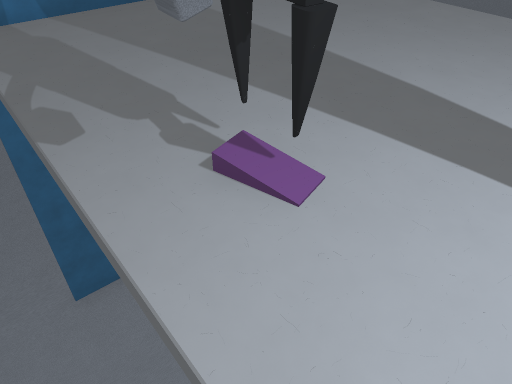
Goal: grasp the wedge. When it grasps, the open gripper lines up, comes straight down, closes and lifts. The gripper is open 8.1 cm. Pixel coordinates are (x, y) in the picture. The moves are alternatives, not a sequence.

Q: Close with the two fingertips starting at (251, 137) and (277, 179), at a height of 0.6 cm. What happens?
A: A finger hits the wedge on the way in.

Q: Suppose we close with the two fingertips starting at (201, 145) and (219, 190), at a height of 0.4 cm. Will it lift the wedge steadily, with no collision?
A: No.

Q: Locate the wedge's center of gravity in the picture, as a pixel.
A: (257, 164)
